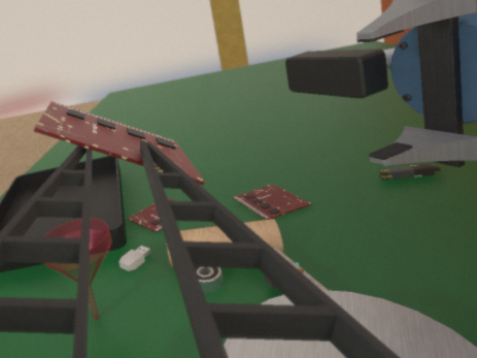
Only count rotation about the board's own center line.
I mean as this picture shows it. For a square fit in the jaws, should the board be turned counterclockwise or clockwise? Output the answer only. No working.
Counterclockwise
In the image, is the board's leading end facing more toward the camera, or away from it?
Away
